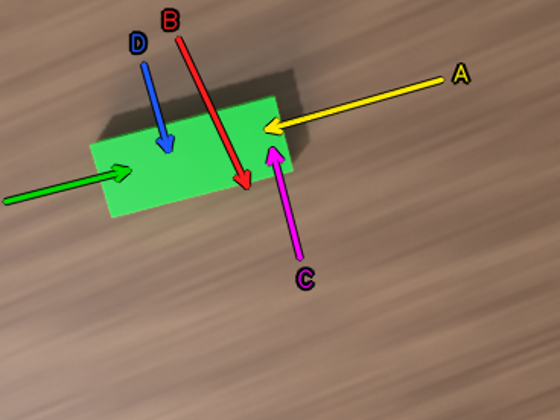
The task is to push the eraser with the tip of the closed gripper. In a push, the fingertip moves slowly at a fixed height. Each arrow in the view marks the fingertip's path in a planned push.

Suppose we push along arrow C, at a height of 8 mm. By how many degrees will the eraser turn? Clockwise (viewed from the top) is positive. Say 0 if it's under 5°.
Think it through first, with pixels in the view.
The push goes from [300, 257] to [272, 149].
In the view, it goes mostly up.
The center of mass is at [193, 155].
The push's line passes right of the center of mass.
Pushing up, right of the center of mass, turns it counterclockwise.
Answer: -22
